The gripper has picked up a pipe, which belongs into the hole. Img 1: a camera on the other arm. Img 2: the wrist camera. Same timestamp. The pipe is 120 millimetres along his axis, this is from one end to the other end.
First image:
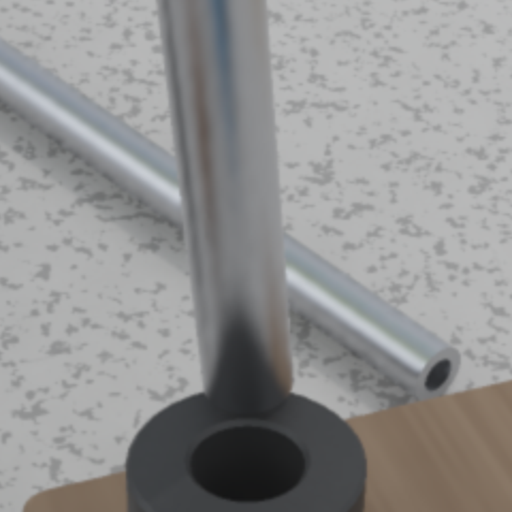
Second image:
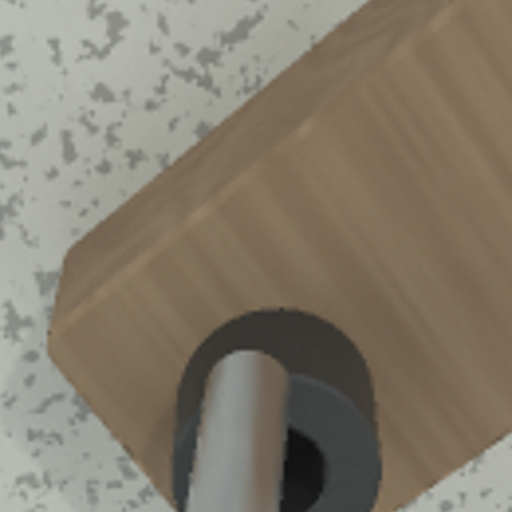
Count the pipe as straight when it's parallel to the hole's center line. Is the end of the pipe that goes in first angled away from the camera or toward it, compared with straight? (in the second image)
toward
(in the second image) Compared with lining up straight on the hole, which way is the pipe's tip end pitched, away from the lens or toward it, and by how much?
Toward the lens, 5°
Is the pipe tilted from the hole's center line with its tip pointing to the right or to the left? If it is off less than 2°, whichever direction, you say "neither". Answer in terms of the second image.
right
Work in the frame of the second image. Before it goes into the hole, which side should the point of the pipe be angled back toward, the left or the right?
It should be angled back toward the left.
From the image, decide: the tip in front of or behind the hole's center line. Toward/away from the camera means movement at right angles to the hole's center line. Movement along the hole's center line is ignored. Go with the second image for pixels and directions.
in front
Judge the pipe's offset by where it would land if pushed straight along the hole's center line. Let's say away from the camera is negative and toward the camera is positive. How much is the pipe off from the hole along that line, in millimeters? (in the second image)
+8.6 mm
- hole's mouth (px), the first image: (248, 459)
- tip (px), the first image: (248, 382)
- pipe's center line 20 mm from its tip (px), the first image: (230, 198)
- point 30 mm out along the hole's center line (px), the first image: (253, 152)
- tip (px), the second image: (248, 391)
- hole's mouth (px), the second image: (275, 477)
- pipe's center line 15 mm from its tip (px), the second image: (237, 476)
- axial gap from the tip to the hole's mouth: 0.8 mm
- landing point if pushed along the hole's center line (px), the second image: (248, 387)
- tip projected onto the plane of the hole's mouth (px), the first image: (248, 388)
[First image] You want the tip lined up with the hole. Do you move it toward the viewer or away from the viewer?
toward
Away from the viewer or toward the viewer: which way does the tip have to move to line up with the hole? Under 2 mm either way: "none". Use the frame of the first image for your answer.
toward
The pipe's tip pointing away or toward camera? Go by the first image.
away
